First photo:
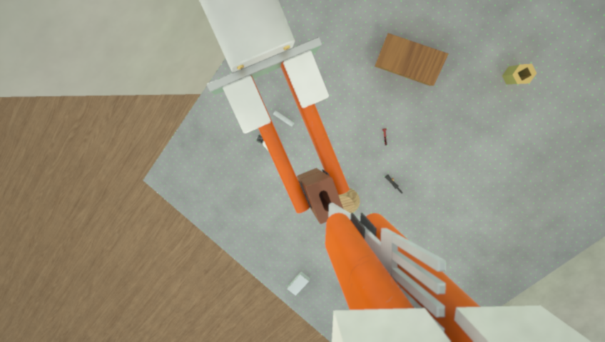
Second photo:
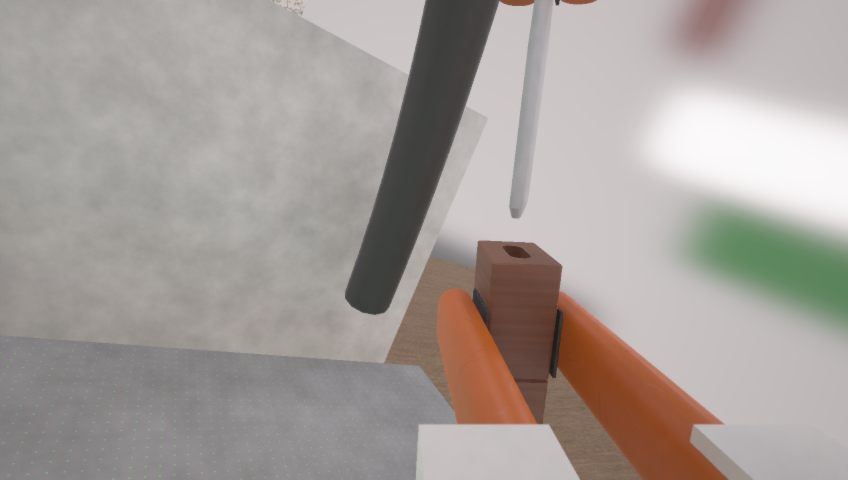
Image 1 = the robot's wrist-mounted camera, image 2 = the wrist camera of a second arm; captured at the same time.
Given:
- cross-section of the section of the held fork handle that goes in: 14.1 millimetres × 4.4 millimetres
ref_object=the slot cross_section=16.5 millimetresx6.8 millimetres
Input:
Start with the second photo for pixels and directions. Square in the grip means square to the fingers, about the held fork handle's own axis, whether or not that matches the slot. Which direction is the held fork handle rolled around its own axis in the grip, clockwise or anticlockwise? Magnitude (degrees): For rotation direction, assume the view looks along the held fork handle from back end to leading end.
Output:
0 degrees
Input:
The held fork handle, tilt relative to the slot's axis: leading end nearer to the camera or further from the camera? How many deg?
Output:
Further, 7 degrees
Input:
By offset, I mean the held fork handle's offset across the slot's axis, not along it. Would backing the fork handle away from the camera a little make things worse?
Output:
Yes
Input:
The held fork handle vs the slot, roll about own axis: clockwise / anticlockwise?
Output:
Clockwise
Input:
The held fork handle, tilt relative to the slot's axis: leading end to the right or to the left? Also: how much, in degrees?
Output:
Left, 1 degree
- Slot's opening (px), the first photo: (325, 200)
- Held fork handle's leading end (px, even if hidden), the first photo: (330, 212)
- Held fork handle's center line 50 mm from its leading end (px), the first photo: (347, 225)
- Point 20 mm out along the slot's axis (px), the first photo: (331, 207)
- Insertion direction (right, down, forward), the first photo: [-0.13, -0.12, 0.98]
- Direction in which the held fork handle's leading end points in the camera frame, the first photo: [-0.09, -0.01, 1.00]
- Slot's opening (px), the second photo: (516, 251)
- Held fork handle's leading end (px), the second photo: (517, 215)
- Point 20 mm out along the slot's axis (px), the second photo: (522, 189)
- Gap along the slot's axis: 10.8 mm
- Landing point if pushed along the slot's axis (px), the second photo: (514, 247)
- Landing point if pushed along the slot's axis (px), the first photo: (327, 208)
